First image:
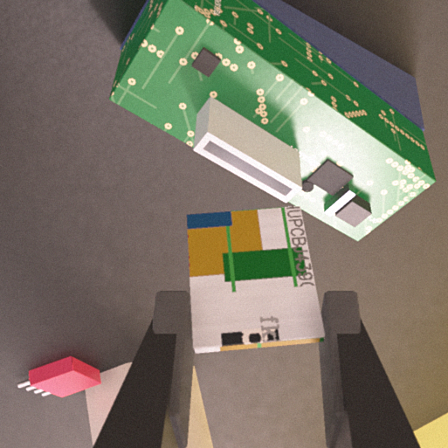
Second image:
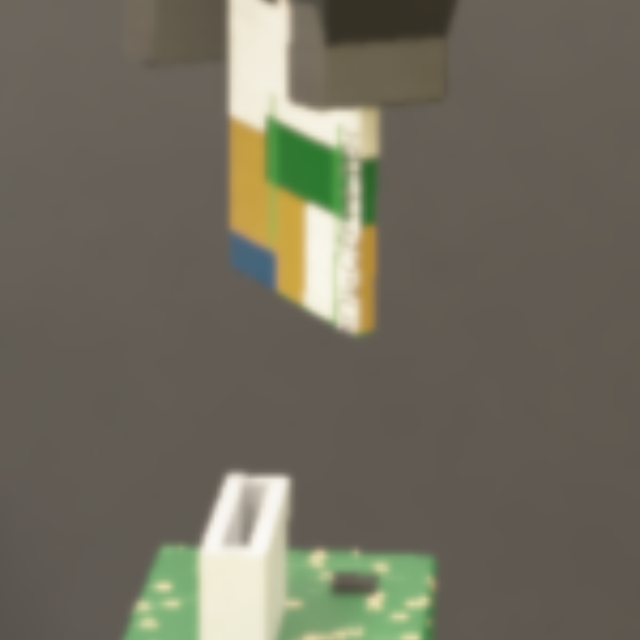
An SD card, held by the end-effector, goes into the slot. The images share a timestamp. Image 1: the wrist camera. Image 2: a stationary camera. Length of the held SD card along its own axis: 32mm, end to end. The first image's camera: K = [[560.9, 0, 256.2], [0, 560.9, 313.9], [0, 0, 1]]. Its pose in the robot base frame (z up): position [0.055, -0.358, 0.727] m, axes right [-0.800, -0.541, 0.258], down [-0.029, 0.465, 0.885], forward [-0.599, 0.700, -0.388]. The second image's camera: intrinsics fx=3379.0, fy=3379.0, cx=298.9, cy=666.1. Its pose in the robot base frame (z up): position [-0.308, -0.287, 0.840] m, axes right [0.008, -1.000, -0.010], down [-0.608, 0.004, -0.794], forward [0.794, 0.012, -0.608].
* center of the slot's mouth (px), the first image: [249, 169]
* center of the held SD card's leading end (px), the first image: [243, 212]
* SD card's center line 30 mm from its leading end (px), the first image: [258, 335]
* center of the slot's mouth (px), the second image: [245, 513]
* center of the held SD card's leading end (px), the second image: [299, 298]
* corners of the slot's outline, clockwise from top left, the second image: [242, 480], [271, 481], [250, 549], [218, 548]
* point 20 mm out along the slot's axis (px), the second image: [248, 321]
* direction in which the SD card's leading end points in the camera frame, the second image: [-0.02, 0.90, 0.43]
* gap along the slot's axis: 21.5 mm
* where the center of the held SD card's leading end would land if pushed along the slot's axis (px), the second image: [296, 502]
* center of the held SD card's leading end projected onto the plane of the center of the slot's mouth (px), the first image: [245, 147]
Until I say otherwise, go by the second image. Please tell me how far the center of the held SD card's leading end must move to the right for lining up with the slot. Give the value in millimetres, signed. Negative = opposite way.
-5.1
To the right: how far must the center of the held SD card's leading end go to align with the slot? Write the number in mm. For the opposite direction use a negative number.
-5.1
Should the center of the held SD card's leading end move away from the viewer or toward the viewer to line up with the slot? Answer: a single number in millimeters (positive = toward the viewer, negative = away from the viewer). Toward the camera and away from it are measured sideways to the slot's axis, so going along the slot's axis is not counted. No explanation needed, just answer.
4.4
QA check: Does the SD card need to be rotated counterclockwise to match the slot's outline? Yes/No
No
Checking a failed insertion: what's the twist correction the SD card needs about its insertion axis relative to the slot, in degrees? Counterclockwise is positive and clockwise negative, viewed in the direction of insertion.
-37°
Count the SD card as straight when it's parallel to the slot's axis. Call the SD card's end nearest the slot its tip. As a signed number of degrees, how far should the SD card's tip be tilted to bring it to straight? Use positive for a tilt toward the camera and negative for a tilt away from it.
+7°
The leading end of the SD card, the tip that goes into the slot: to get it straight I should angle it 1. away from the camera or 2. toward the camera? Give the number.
2
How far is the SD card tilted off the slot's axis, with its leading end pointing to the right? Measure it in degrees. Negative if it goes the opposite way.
0
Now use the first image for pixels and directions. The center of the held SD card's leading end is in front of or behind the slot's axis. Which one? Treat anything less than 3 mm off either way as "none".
in front
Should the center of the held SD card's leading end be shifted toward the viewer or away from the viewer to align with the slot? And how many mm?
away, 6.7 mm
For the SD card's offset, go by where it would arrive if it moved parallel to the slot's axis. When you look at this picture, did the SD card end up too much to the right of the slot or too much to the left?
left
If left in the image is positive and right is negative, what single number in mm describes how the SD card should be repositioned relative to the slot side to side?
-1.2 mm
